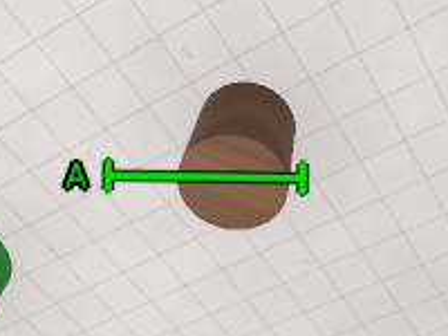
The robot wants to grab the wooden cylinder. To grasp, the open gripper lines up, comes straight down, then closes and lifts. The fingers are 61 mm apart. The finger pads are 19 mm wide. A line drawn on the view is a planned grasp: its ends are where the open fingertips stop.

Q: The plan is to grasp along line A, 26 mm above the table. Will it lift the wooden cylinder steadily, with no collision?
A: Yes.
